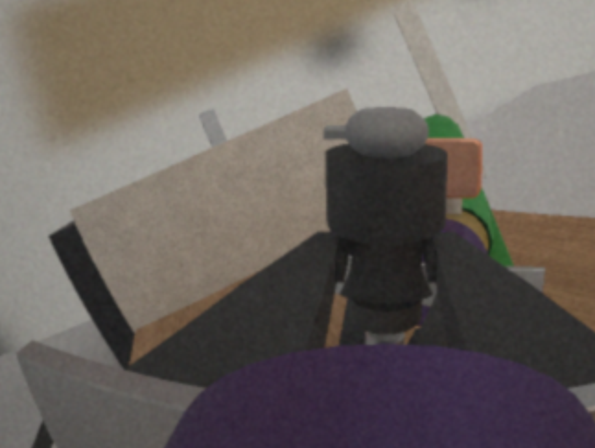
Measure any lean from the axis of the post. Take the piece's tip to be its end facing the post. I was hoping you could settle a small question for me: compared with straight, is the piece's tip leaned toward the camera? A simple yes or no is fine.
Yes

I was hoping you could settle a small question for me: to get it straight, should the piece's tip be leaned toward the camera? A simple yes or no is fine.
No

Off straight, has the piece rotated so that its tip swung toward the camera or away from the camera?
Toward the camera

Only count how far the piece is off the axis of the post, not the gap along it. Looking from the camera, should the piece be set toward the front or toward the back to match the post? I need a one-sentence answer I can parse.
It should be set toward the back.

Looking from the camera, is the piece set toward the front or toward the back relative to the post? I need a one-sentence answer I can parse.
It is set toward the front.

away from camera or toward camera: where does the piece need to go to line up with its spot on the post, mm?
away from camera, 3.2 mm
